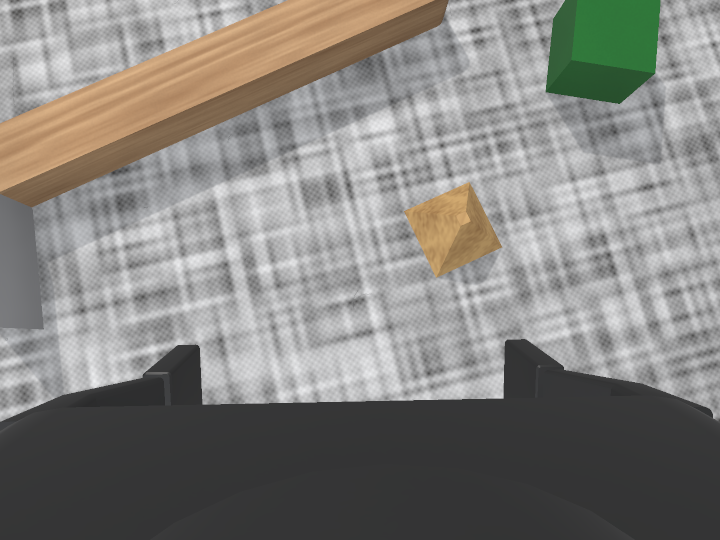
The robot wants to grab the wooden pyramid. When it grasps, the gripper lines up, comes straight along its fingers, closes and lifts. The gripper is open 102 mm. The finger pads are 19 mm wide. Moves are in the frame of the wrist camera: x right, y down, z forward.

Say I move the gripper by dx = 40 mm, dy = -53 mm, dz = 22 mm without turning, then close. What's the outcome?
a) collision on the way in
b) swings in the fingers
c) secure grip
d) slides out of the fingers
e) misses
d

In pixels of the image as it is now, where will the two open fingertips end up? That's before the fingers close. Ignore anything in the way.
(326, 222) and (592, 220)

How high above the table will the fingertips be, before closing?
8 mm

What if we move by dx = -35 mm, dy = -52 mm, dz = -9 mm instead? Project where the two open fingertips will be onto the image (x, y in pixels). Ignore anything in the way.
(81, 218) and (403, 215)

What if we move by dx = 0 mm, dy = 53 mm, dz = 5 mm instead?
(205, 527) and (499, 519)

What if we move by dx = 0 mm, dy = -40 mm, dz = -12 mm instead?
(189, 255) and (514, 252)
